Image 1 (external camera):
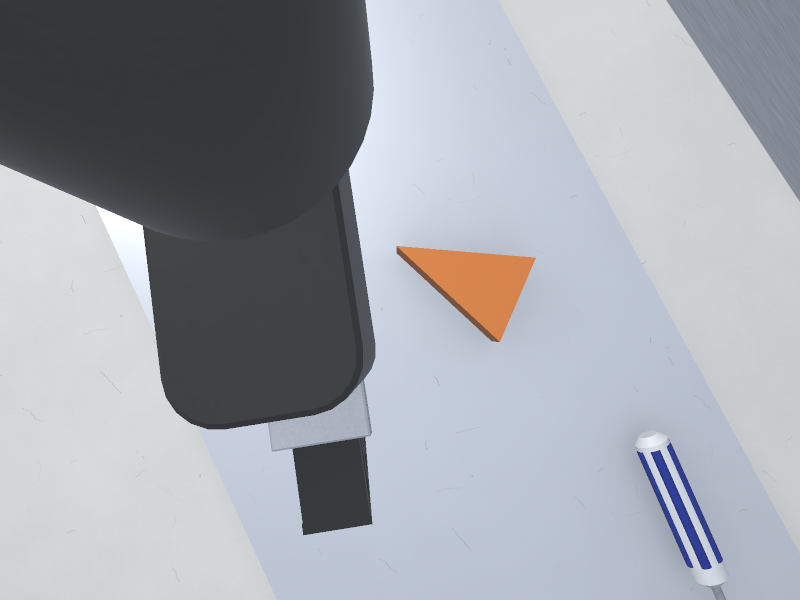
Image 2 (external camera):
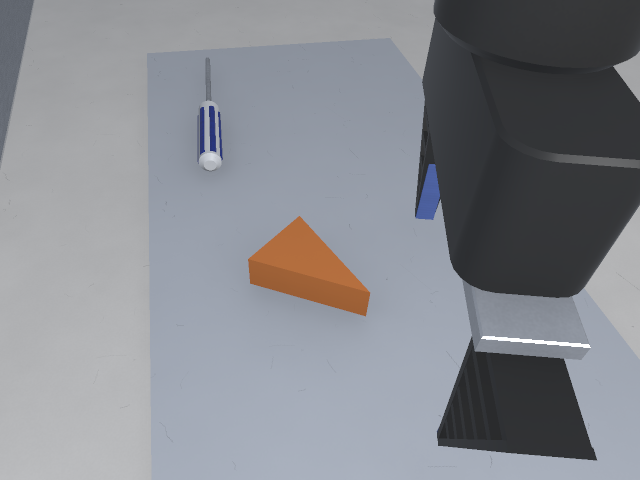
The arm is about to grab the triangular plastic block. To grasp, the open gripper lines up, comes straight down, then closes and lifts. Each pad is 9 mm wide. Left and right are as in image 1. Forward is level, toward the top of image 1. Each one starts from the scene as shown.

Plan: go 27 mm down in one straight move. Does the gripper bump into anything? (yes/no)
yes

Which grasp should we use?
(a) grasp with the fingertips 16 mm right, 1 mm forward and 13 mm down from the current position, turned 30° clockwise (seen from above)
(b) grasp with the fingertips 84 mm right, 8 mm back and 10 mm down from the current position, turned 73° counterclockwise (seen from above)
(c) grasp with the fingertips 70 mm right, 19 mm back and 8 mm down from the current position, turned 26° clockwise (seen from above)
(c)

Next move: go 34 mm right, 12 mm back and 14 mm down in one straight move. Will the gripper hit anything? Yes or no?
No

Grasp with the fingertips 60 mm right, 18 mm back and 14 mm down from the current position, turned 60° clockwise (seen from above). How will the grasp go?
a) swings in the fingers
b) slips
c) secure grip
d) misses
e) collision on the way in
c

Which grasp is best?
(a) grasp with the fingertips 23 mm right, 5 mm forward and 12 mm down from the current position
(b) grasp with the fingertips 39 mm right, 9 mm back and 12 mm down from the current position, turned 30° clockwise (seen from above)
(b)

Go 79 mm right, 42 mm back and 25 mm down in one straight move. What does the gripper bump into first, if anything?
The table

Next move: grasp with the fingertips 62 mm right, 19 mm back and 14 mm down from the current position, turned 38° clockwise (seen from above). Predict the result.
It's held firmly, and lifts cleanly.

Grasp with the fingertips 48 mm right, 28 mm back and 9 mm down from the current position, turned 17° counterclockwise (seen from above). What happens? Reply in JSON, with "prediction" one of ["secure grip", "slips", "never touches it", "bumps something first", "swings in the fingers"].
{"prediction": "secure grip"}

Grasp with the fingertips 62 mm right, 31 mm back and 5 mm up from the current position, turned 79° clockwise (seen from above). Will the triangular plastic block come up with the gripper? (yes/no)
no

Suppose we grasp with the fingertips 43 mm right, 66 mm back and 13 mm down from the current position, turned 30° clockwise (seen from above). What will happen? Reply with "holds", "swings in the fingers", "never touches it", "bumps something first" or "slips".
bumps something first
